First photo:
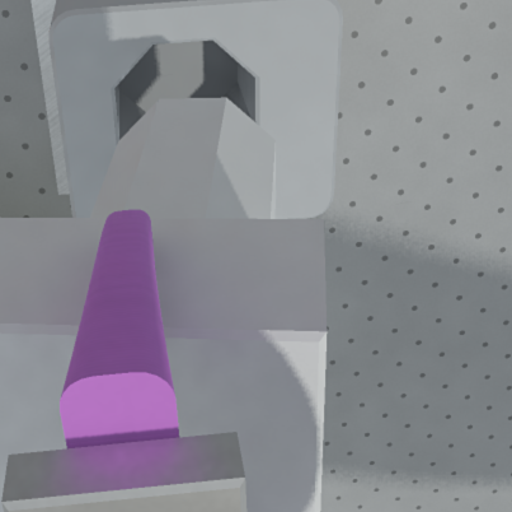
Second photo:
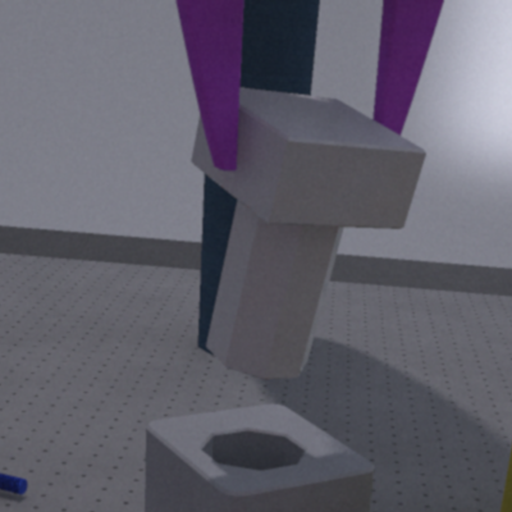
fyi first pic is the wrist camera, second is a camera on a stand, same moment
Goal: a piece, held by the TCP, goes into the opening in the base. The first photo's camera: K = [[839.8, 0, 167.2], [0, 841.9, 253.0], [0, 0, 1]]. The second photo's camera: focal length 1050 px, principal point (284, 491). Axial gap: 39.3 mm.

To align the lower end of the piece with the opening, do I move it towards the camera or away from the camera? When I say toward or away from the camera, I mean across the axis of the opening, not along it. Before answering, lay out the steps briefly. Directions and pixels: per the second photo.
The second photo: tip at (256, 356), opening at (253, 448)
The first photo: tip at (198, 166), opening at (186, 111)
Let g be the gap along the axis, d the offset away from the second photo's camera, and s the offset to the right in the second photo
s ≈ -1.2 mm
In the second photo it looks 36.1 mm out along the axis: 0.92 g + 0.38 d = 36.1
In the first photo it looks 0.3 mm across the axis (right is positive): 0.79 d - 0.62 s = 0.3
Solving: g = 39.5 mm, d = -0.6 mm
Answer: away
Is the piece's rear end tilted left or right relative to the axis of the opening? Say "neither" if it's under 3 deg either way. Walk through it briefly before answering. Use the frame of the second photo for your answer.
Tip at (256, 356)
50 mm back along its center line: (286, 236)
If it were straight, that would be at (264, 228)
The difference has a component of 21.8 px right
At about 2.69 px/mm, that's 21.8 / 2.69 = 8.1 mm
Its rear end leans asin(8.1 / 50) = 9° that way, so its tip points left
Answer: right
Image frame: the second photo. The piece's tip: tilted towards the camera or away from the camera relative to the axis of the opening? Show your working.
If it were straight, the piece would be seen about 72° from end-on
It's seen about 65° from end-on
Its rear end leans 72 - 65 = 7° towards the camera, so its tip points away from the camera
Answer: away
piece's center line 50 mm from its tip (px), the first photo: (172, 293)
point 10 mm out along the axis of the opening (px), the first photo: (189, 125)
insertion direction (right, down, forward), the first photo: [-0.05, -0.52, 0.85]
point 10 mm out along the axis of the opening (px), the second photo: (255, 425)
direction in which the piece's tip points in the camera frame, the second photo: [-0.23, 0.82, 0.52]
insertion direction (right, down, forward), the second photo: [-0.07, 0.90, 0.42]
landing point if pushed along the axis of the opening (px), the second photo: (250, 448)
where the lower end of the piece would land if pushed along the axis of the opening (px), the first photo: (186, 107)
